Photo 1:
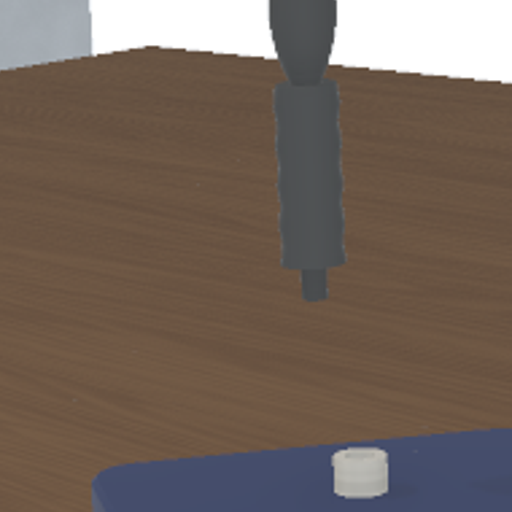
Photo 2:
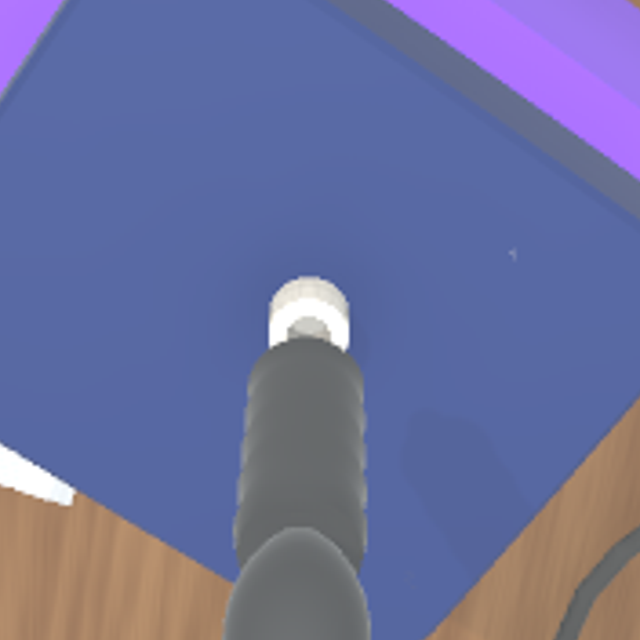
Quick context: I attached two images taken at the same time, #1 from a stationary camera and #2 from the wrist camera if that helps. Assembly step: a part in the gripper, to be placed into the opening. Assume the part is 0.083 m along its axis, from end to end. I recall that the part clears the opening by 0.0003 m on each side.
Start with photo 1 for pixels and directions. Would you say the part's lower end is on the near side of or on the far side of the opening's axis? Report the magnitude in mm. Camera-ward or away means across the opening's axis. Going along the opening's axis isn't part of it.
Far side, 6.0 mm
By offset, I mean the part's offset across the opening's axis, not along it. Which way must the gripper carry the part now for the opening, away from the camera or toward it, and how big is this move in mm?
Toward the camera, 6.0 mm.
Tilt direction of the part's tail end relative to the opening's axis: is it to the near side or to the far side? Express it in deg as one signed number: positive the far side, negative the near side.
0.3
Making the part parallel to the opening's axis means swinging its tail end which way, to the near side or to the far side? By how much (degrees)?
Near side, 0.3 degrees
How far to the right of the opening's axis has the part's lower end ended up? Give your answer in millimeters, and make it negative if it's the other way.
-6.2
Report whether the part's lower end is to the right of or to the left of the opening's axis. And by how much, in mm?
Left, 6.2 mm
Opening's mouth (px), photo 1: (360, 455)
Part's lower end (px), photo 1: (315, 298)
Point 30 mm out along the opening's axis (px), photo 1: (354, 269)
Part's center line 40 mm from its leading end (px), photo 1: (304, 44)
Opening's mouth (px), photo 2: (308, 336)
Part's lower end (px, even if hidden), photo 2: (307, 362)
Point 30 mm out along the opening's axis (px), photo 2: (303, 474)
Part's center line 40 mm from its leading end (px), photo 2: (298, 595)
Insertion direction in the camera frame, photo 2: [0.00, -0.46, 0.89]
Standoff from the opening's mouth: 24.3 mm
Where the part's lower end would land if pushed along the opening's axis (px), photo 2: (310, 260)
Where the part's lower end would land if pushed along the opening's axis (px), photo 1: (320, 446)
